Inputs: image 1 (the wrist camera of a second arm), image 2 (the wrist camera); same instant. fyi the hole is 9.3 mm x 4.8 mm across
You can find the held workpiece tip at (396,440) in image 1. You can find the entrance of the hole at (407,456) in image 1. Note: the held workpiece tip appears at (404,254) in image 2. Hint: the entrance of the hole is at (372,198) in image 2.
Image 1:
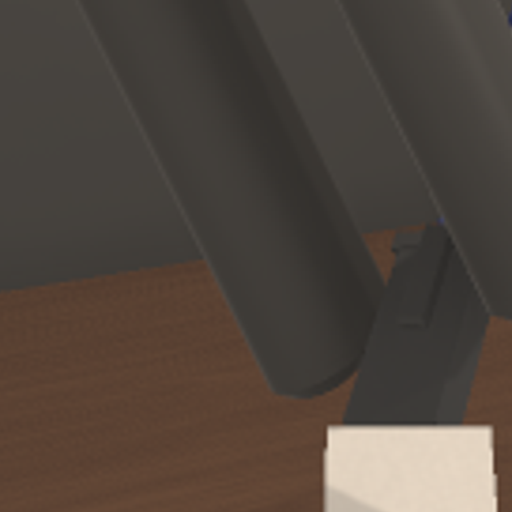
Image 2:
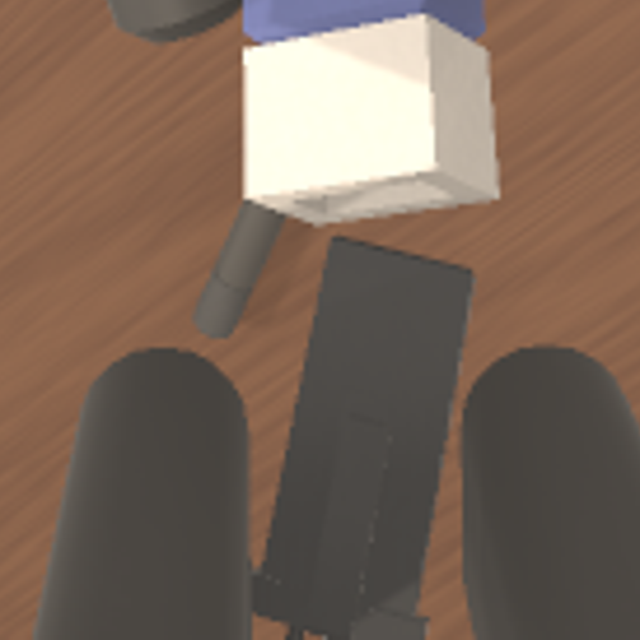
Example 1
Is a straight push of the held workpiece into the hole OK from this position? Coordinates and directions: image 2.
No. Tilt the held workpiece's back end 15° right and 7° to the near side, pivoting on its tip. Twist it 25° counterclockwise, as seen from its back end. Move the held workpiece 0.18 cm left and 0.19 cm to the near side. Then push it straight in.

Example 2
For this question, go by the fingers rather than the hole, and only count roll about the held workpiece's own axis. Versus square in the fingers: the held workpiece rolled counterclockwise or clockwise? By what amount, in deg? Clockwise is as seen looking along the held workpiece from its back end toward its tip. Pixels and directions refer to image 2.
7° counterclockwise
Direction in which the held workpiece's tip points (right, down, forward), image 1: [-0.28, 0.62, -0.74]
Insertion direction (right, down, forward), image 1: [0.00, 0.64, -0.77]
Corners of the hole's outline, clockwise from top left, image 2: (289,200), (421,181), (456,196), (327,215)
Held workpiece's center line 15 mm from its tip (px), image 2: (354,514)
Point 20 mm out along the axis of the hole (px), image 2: (389,559)
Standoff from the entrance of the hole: 0.30 cm
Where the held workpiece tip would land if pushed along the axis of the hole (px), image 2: (401,205)
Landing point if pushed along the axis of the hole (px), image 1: (397,472)

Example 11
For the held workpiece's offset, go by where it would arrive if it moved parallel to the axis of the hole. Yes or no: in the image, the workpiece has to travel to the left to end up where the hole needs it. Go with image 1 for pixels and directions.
No

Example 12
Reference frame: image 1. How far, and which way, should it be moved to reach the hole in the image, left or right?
0.8 mm right
